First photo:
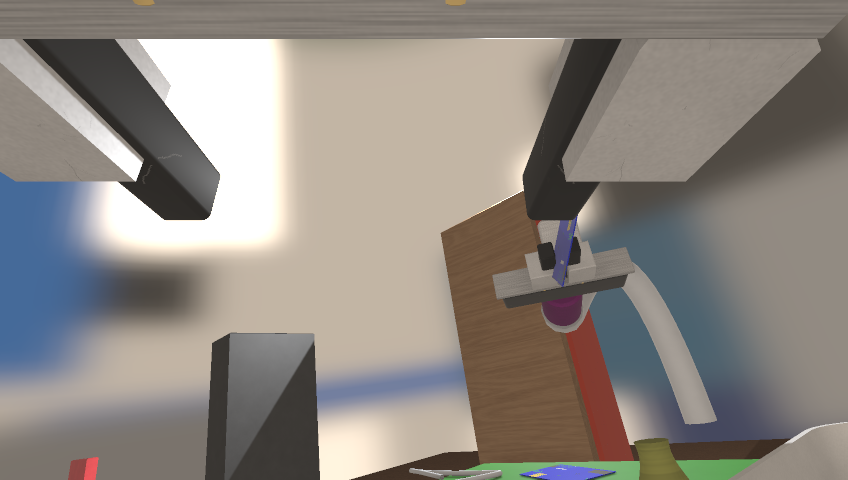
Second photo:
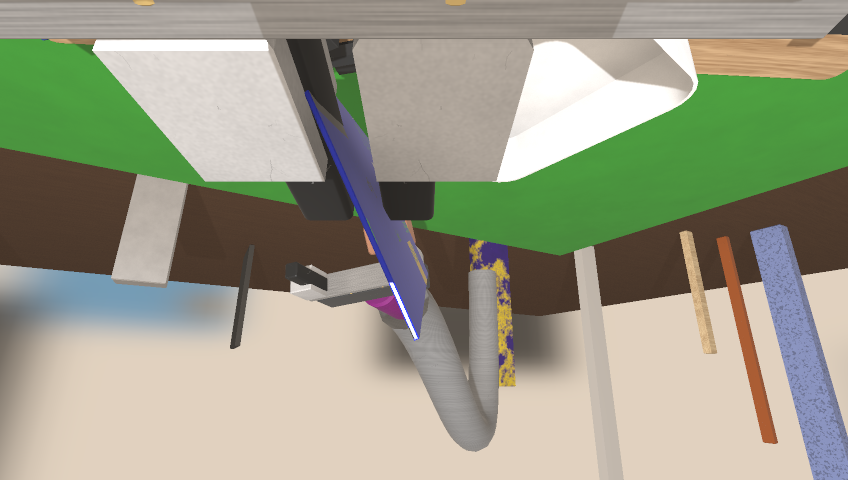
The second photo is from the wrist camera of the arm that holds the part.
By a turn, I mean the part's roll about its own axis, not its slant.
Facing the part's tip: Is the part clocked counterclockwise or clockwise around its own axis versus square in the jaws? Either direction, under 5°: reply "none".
clockwise
